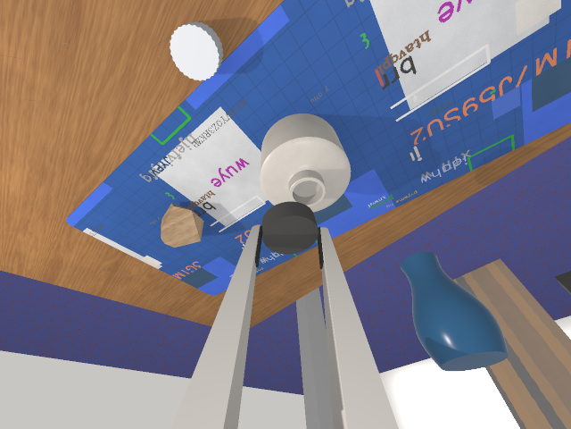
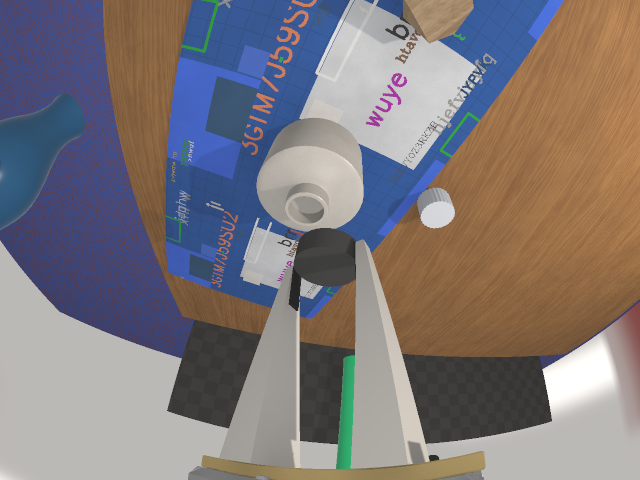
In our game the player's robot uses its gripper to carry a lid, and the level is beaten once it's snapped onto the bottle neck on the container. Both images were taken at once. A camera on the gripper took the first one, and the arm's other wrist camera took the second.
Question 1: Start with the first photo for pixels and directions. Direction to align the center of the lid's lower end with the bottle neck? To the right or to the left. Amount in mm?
16.9 mm right

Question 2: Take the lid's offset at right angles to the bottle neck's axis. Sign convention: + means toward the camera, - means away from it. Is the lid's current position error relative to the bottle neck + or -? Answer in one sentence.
The error is +.

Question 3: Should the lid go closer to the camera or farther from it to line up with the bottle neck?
Farther

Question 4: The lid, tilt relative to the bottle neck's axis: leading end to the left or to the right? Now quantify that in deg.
2.9° left

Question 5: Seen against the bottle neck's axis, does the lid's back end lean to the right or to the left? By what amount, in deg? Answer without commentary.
2.9° right

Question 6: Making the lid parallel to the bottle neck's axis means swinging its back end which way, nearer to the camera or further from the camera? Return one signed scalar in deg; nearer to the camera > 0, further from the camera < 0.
0.5

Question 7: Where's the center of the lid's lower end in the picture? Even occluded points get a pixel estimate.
(288,221)

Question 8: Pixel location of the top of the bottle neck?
(307,193)

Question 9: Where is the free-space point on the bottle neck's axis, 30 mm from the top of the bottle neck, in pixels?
(312,218)

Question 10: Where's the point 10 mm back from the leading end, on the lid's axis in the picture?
(290,232)

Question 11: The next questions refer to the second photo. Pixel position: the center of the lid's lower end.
(328,249)

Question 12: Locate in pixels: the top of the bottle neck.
(305,210)

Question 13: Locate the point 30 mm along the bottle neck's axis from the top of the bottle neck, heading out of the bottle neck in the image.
(299,242)

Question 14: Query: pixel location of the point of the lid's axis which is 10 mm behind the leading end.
(326,263)

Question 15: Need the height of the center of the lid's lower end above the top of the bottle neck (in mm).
38.0

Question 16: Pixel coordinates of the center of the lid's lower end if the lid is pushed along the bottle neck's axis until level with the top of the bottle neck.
(332,207)

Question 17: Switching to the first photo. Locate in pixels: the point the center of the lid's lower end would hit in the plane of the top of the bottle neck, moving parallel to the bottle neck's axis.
(285,188)

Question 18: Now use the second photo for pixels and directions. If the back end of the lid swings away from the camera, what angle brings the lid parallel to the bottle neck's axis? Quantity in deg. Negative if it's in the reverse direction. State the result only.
-1.7
